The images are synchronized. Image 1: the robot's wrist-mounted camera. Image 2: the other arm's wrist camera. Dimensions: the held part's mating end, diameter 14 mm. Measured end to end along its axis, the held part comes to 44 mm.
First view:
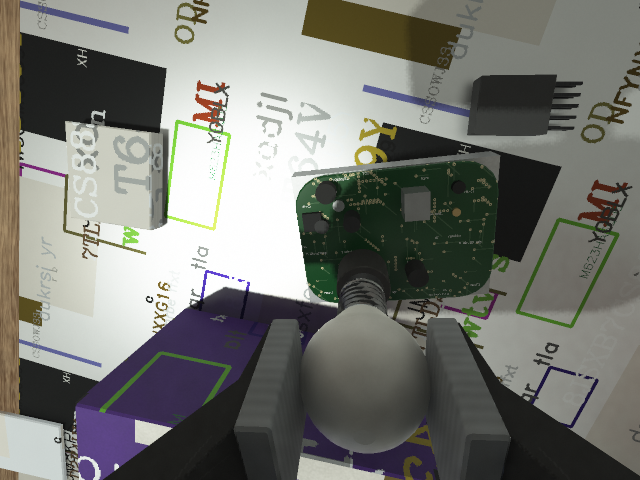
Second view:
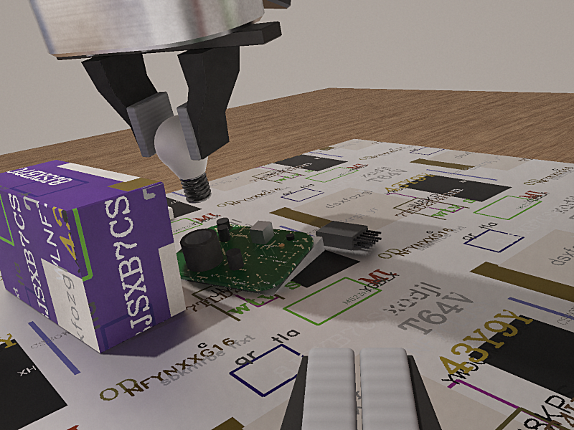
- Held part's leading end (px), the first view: [362, 296]
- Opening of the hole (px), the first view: [363, 290]
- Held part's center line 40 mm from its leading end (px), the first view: [364, 415]
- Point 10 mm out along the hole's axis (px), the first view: [364, 306]
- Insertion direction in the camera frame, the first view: [0.09, -0.38, 0.92]
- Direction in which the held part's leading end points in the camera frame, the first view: [0.11, -0.40, 0.91]
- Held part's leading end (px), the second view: [199, 197]
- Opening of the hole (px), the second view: [198, 237]
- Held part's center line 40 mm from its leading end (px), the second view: [177, 125]
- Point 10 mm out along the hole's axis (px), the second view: [193, 220]
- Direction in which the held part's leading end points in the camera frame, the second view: [0.20, 0.87, 0.45]
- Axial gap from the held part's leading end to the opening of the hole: 18.6 mm
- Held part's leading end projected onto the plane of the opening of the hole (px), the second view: [207, 228]
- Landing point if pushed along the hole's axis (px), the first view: [360, 268]
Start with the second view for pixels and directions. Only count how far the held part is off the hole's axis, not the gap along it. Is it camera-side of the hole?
No.
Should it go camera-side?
Yes.
